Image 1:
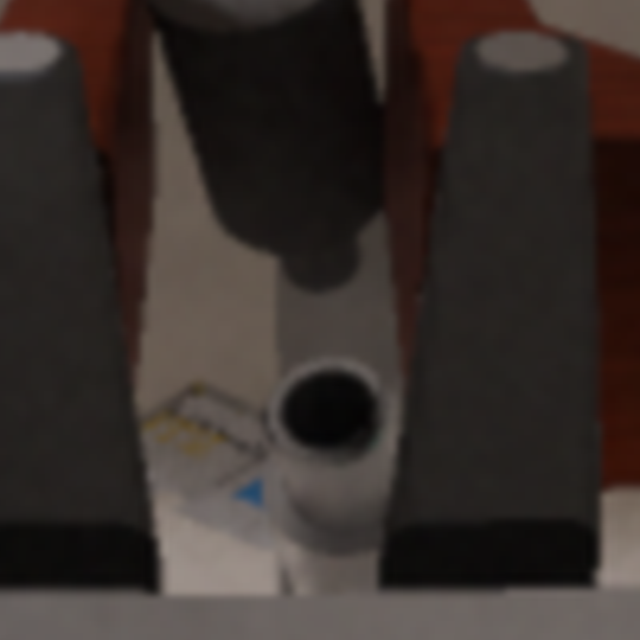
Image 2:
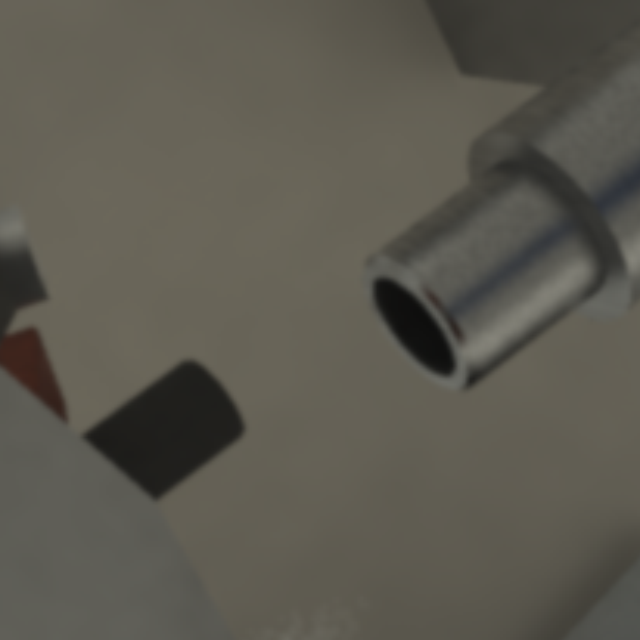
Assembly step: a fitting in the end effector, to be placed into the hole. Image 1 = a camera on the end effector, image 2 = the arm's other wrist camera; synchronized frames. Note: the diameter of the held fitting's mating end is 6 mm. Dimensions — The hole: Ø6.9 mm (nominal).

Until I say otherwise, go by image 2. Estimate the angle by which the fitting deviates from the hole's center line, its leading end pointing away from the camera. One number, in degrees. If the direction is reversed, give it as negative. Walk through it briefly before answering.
If it were straight, the fitting would be seen about 74° from end-on
It's seen about 74° from end-on
Its back end leans 74 - 74 = 0°
So: 0

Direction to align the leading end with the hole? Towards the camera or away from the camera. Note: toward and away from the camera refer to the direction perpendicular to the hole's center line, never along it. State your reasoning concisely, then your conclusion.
Image 2: leading end at [215, 396], hole at [413, 326]
Image 1: leading end at [322, 261], hole at [327, 409]
Let g be the gap along the axis, d the offset away from image 2's camera, and s the offset downward in image 2
s ≈ -3.8 mm
In image 2 it looks 12.2 mm out along the axis: 0.94 g + 0.35 d + 0.01 s = 12.2
In image 1 it looks 10.6 mm out along the axis: 0.55 g + 0.81 d - 0.22 s = 10.6
Solving: g = 11.4 mm, d = 4.3 mm
So: Towards

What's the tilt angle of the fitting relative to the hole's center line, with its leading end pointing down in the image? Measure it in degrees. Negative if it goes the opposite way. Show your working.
Leading end at [215, 396]
10 mm back along its center line: [88, 490]
If it were straight, that would be at [88, 490]
The difference has a component of 0.0 px down in the image
At about 16.31 px/mm, that's 0.0 / 16.31 = 0.0 mm
Its back end leans asin(0.0 / 10) = 0° that way
So: 0
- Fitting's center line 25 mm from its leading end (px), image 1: [263, 34]
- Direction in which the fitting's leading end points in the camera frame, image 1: [0.17, 0.73, 0.66]
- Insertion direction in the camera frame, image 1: [0.17, 0.73, 0.66]
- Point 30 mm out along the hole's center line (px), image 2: [24, 617]
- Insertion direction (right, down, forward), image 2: [0.80, -0.58, 0.17]
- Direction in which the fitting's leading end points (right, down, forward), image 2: [0.80, -0.58, 0.17]
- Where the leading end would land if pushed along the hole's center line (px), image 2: [355, 292]
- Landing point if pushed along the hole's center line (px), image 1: [344, 346]
